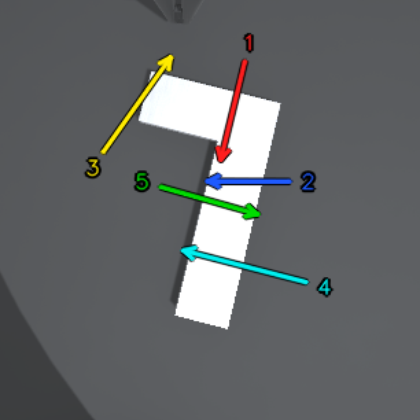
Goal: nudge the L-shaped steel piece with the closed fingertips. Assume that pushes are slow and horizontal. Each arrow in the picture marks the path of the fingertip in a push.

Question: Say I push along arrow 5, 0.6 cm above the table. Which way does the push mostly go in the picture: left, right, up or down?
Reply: right

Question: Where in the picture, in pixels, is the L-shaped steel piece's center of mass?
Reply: (216, 179)

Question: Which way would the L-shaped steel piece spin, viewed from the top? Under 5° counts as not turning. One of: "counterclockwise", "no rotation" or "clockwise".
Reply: counterclockwise
